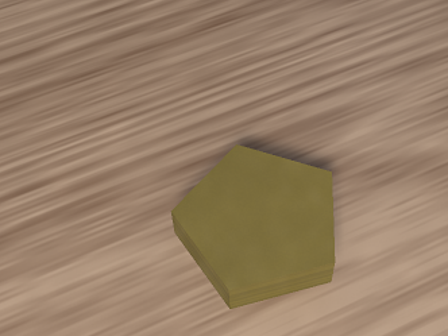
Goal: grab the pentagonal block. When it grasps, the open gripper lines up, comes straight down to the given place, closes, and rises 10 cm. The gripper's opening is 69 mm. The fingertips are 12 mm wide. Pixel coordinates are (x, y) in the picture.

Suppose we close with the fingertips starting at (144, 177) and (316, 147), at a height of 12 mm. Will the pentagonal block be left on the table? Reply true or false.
true
